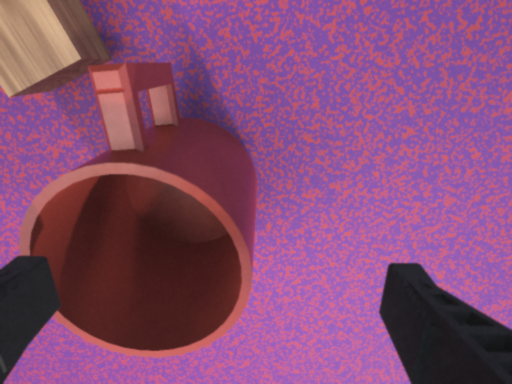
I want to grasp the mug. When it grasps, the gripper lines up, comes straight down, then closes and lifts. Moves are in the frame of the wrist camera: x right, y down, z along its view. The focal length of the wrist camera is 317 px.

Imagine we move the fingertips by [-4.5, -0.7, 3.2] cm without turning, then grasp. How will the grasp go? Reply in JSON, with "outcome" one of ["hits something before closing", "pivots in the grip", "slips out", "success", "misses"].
{"outcome": "hits something before closing"}

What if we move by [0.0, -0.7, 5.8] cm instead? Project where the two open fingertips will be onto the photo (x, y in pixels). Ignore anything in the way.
[128, 236] and [336, 240]

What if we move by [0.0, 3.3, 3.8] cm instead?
[110, 331] and [347, 337]
